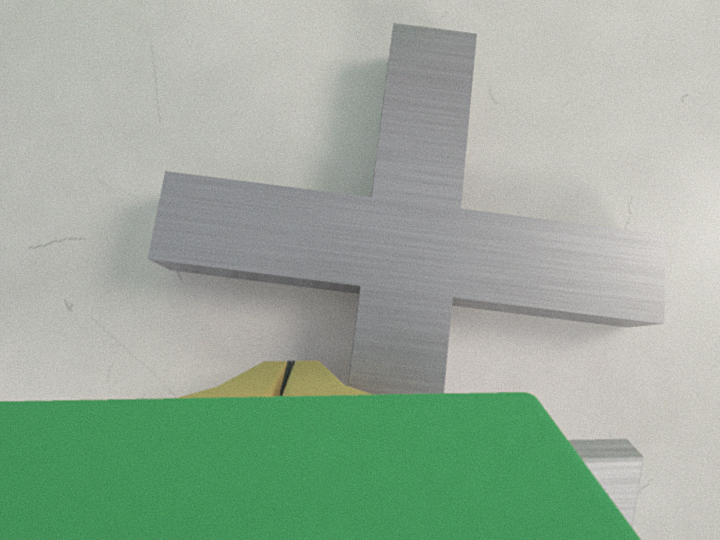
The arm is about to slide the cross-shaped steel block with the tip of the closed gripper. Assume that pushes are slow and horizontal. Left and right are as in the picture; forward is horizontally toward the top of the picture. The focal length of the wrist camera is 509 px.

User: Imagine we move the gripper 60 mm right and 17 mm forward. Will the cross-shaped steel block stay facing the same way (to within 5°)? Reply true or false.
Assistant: false

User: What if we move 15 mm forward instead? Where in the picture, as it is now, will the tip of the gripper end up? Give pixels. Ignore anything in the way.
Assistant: (293, 326)

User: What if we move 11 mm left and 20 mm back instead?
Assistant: (244, 467)
